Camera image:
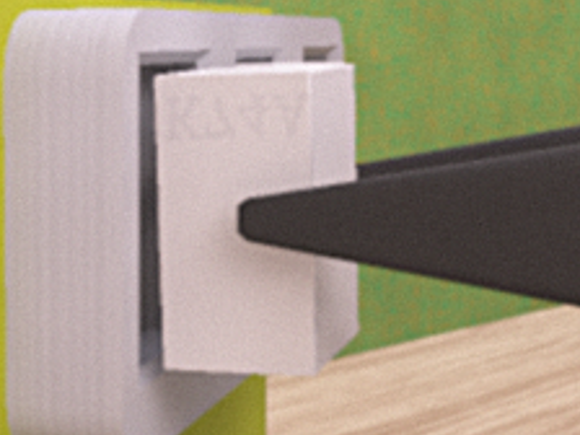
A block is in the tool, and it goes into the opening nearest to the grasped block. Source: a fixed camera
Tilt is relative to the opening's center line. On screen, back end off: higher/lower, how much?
Higher, 2°
